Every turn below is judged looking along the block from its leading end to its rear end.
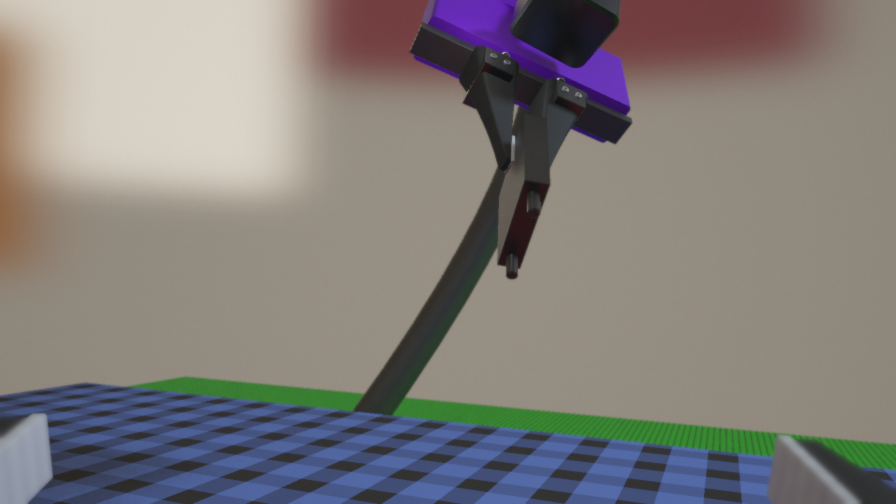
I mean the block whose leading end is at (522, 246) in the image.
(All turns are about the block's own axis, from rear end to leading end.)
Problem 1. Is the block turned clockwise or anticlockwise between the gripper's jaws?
Anticlockwise
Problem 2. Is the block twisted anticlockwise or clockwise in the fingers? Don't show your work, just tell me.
Anticlockwise
